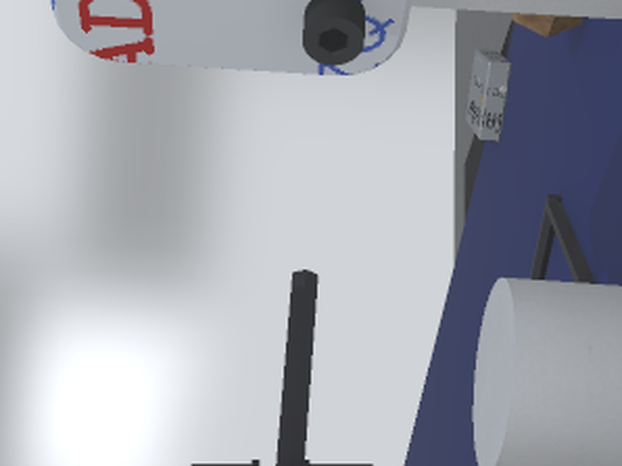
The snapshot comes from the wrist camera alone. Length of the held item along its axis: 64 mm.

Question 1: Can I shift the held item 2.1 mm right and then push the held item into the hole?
No. Swing the held item's rear end 4° closer to the camera, pivoting on its tip. Then make that move, and guide it straight in.
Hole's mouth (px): [333, 41]
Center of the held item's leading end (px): [305, 276]
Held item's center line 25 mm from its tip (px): [291, 449]
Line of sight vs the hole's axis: 42°
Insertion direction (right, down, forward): [0.09, -0.86, 0.50]
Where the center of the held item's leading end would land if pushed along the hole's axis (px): [319, 41]
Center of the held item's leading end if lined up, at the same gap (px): [321, 276]
